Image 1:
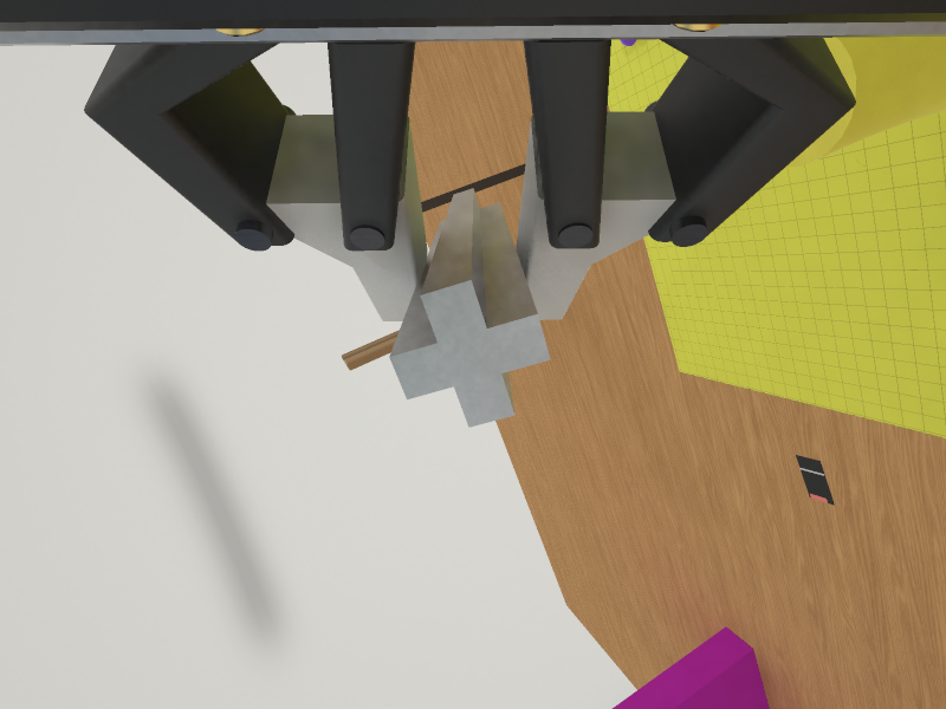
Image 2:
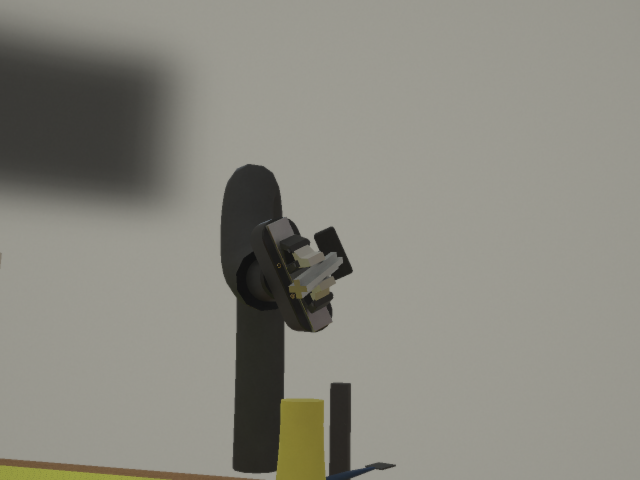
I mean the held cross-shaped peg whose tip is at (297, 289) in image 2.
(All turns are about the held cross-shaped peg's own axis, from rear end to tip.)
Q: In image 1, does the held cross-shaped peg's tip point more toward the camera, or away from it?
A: away
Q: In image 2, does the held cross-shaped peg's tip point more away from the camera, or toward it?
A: toward
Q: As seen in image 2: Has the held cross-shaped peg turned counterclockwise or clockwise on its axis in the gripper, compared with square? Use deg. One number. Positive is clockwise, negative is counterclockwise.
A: +17
